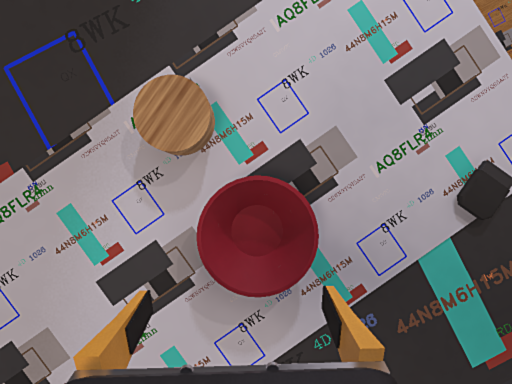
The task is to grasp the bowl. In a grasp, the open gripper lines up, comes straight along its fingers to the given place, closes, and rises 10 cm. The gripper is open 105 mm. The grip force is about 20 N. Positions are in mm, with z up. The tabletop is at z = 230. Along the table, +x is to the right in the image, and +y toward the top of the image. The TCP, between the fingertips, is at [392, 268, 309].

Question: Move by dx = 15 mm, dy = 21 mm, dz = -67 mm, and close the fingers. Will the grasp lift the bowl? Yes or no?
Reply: Yes

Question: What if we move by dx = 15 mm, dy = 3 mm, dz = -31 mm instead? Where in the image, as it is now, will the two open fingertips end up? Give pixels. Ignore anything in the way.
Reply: [188, 277] and [330, 274]

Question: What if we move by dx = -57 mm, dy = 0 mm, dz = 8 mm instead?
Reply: [48, 307] and [229, 303]

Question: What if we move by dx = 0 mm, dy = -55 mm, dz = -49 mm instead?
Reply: [176, 340] and [305, 337]

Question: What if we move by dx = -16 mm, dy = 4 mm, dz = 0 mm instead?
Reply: [126, 294] and [296, 290]

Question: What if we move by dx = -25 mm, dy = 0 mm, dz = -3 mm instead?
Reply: [113, 299] and [280, 295]

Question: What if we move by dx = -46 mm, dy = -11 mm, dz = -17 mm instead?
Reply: [93, 307] and [248, 303]

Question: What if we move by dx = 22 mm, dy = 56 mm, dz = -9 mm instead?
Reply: [191, 208] and [352, 205]
